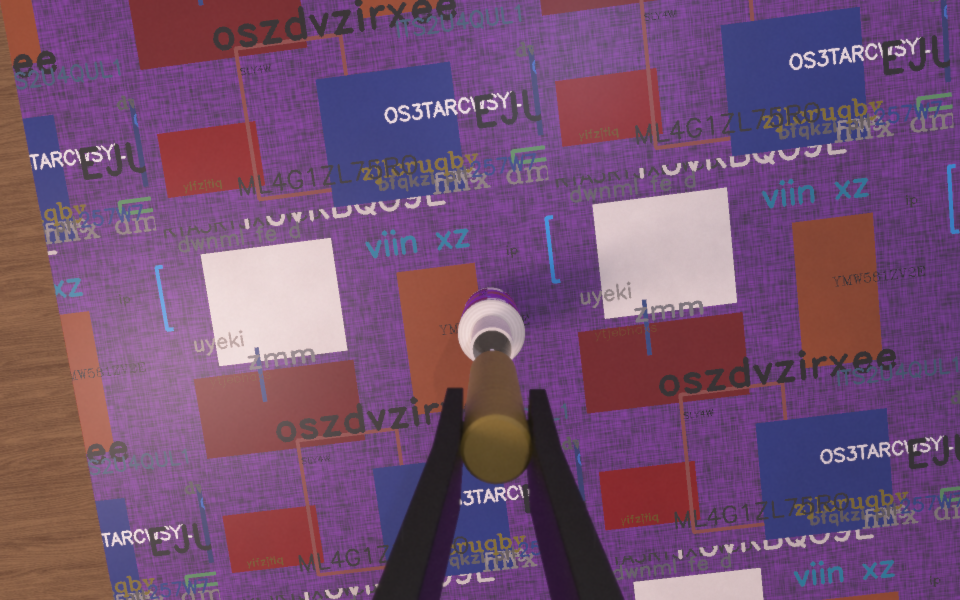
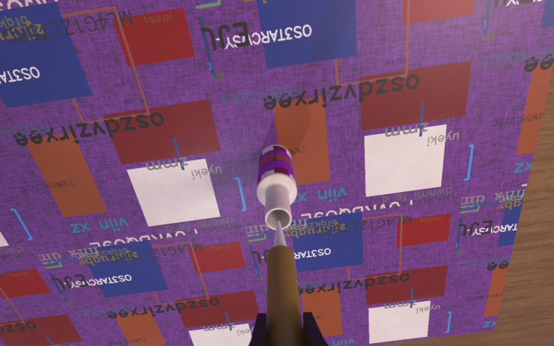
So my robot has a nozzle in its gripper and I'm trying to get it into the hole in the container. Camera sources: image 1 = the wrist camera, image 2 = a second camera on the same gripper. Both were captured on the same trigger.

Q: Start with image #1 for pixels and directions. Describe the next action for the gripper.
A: It's lined up and straight, so push it straight in.
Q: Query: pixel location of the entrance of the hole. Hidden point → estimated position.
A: (492, 349)
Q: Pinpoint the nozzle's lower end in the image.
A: (492, 351)
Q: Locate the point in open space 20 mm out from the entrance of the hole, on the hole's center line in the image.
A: (492, 358)
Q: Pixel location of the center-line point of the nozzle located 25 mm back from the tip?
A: (492, 363)
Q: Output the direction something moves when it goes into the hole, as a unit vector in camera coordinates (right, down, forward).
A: [0.01, -0.08, 1.00]
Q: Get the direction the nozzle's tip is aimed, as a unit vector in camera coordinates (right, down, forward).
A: [0.01, -0.09, 1.00]
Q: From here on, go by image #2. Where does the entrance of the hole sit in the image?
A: (278, 219)
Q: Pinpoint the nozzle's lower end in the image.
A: (278, 221)
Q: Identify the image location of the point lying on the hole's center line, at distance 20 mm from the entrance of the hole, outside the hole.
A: (279, 234)
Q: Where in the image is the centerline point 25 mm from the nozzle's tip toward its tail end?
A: (279, 241)
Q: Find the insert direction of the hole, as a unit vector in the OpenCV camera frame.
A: [-0.03, -0.40, 0.91]
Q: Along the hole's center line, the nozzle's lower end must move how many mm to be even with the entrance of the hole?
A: 3.6 mm
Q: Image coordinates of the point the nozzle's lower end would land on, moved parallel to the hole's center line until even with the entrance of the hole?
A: (278, 219)
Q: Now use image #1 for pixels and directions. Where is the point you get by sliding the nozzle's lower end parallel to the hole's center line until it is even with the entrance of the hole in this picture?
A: (492, 349)
